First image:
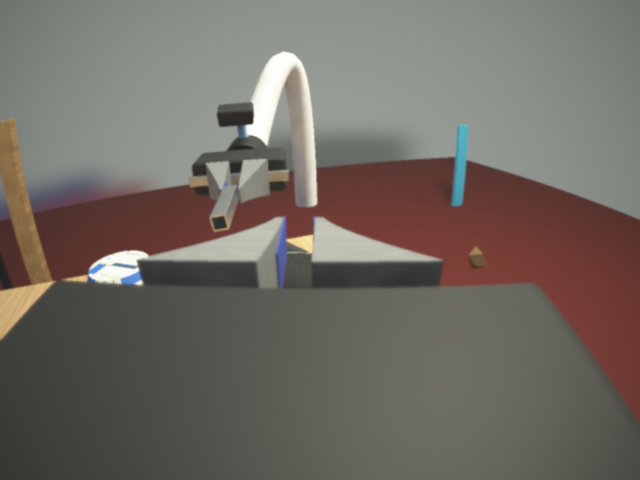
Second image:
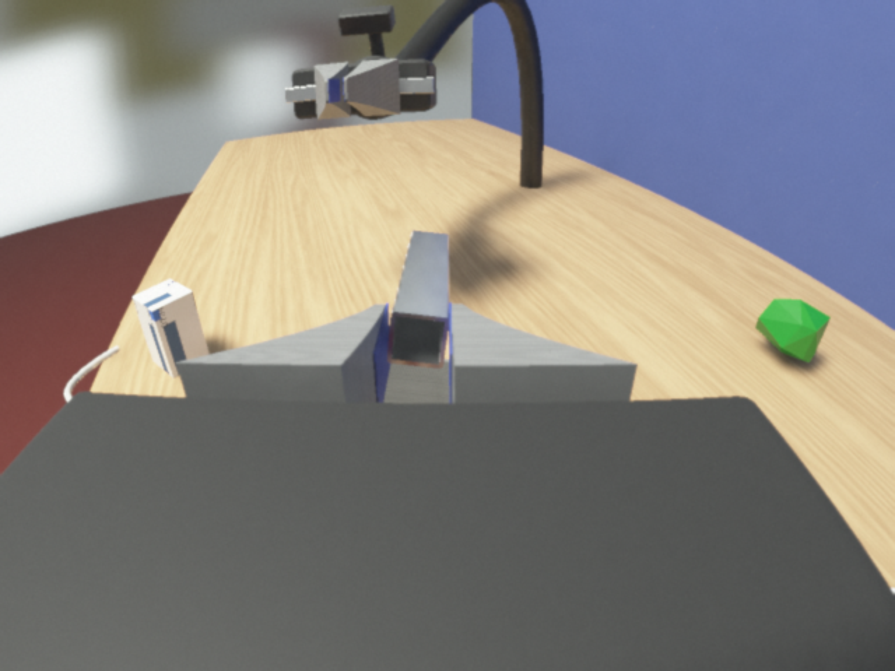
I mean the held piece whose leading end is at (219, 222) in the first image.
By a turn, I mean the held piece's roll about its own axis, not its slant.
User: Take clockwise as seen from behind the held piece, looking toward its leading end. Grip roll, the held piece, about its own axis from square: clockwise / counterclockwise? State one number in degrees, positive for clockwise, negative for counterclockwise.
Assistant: 7

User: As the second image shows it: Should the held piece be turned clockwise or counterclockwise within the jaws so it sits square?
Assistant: counterclockwise

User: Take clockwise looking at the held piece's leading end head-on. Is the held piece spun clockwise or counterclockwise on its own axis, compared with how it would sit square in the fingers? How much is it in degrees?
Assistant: counterclockwise, 7 deg

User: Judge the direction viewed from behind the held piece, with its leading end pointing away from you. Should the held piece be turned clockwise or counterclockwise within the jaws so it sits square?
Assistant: counterclockwise
